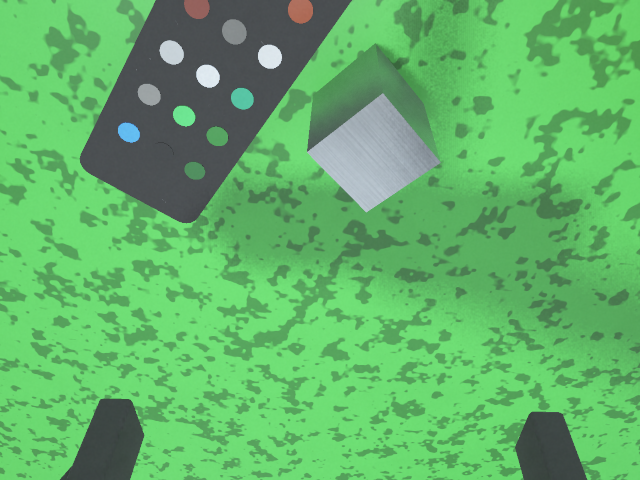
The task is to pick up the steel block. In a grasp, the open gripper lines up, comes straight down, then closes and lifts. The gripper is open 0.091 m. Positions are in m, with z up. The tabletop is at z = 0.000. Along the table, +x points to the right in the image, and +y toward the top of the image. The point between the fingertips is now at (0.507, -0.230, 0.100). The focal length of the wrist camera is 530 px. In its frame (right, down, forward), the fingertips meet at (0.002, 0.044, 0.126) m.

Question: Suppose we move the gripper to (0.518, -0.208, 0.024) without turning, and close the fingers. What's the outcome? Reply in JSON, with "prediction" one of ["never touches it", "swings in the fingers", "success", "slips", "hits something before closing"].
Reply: {"prediction": "slips"}

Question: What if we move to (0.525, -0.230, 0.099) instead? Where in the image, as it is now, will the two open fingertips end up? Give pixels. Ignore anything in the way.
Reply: (216, 414) and (598, 426)

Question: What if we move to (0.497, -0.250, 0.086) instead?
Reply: (133, 411) and (454, 421)

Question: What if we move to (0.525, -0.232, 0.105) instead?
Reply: (210, 441) and (602, 454)

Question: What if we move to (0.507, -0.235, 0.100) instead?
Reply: (143, 428) and (516, 440)
